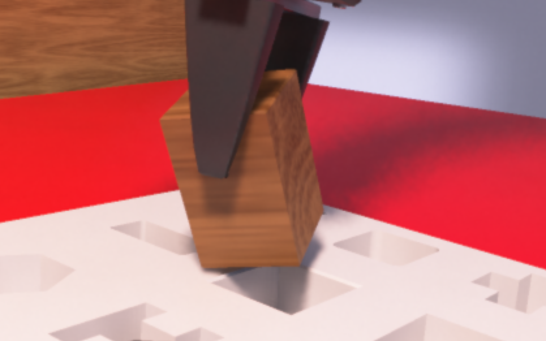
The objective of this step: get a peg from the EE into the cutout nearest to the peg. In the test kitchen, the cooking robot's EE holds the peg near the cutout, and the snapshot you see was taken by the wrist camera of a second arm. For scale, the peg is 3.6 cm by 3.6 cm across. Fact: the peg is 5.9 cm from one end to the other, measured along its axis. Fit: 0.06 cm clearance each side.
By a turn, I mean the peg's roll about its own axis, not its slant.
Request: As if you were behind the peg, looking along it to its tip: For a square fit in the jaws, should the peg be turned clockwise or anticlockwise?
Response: anticlockwise
